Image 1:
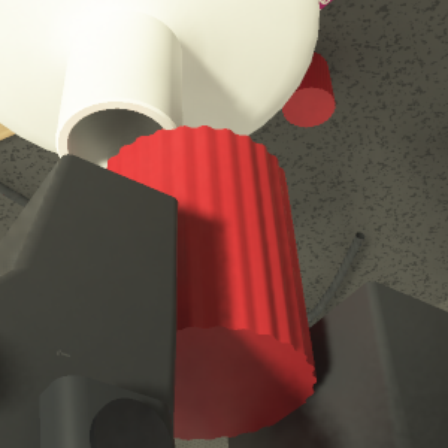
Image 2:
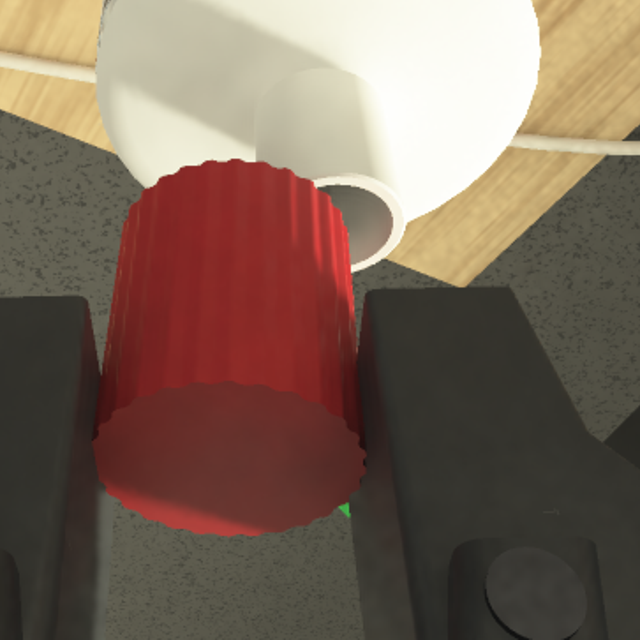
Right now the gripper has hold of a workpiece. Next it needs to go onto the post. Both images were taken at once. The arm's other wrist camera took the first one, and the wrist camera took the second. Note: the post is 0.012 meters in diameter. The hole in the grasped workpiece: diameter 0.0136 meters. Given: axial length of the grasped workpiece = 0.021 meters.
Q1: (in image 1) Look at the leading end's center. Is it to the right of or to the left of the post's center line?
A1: Right

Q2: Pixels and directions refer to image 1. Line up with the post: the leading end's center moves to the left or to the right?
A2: Left

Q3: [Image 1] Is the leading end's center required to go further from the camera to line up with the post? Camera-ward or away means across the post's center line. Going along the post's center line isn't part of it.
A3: No

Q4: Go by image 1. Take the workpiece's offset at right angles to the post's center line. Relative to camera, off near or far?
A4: Far

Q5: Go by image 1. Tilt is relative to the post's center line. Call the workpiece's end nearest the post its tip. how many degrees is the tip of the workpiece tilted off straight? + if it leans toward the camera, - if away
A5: +2°

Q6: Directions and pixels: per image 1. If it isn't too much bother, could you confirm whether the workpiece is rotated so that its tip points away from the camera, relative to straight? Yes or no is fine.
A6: No

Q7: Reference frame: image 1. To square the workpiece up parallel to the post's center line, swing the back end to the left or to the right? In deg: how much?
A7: Left, 2 deg

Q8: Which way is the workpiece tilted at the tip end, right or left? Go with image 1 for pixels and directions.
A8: Left
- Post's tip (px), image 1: [119, 147]
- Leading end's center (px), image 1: [191, 193]
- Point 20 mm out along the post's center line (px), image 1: [105, 325]
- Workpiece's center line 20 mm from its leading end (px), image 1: [201, 381]
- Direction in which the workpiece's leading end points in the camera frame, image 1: [-0.03, -0.73, 0.69]
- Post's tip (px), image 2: [333, 228]
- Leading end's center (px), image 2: [234, 244]
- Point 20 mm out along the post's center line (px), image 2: [360, 437]
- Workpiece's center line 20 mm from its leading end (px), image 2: [227, 457]
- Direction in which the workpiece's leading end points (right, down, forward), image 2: [0.05, -0.68, 0.73]
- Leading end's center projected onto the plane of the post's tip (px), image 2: [233, 229]
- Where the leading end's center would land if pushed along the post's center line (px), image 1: [191, 180]

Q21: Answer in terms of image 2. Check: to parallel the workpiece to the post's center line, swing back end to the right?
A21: Yes

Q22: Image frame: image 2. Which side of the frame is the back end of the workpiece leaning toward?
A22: Left

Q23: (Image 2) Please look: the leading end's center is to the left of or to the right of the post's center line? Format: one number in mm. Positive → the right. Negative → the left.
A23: -8

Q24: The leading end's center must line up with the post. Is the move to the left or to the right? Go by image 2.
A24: Right
